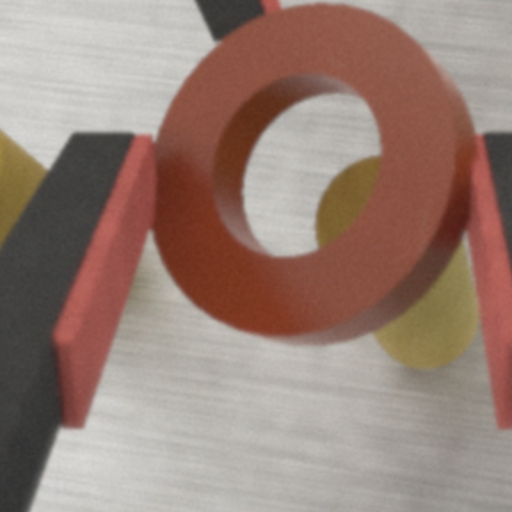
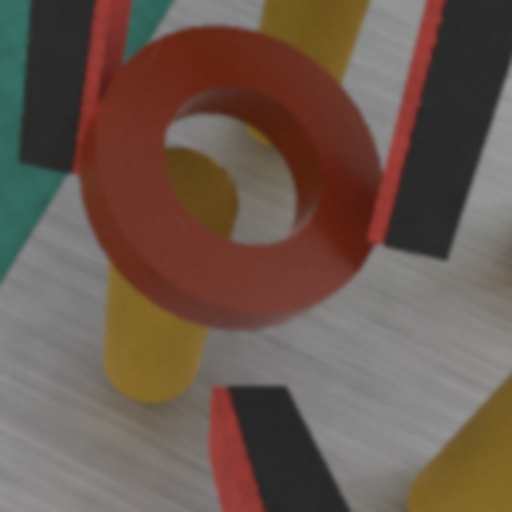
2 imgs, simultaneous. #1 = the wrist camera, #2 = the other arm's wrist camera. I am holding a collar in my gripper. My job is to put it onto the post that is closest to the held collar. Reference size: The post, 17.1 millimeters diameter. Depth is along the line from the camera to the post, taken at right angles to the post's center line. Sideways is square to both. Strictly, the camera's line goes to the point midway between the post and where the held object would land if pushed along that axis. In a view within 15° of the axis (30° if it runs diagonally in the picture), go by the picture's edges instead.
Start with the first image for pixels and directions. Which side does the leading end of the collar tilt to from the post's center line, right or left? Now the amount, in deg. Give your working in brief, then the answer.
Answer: Leading end at (323, 180)
10 mm back along its center line: (281, 155)
If it were straight, that would be at (308, 152)
The difference has a component of 25.6 px left
At about 9.53 px/mm, that's 25.6 / 9.53 = 2.7 mm
Its top leans asin(2.7 / 10) = 16° that way, so its leading end points right
So: right, 16°
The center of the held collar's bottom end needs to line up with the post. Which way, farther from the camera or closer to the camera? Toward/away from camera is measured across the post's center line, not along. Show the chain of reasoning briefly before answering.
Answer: The first image: leading end at (323, 180), post at (384, 220)
The second image: leading end at (221, 188), post at (175, 197)
Let g be the gap along the axis, d the offset away from the first image's camera, and s the offset to the right in the first image
s ≈ -4.4 mm
In the first image it looks 6.8 mm out along the axis: 0.28 g + 0.96 d + 0.05 s = 6.8
In the second image it looks 1.8 mm out along the axis: 0.49 g - 0.84 d - 0.23 s = 1.8
Solving: g = 9.4 mm, d = 4.6 mm
So: closer
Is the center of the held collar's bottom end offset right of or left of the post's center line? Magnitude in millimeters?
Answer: left, 4.4 mm
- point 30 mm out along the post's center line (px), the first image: (350, 139)
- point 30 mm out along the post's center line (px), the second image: (195, 62)
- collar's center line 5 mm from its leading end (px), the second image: (237, 172)
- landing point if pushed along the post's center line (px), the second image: (213, 224)
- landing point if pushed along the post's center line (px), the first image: (335, 203)
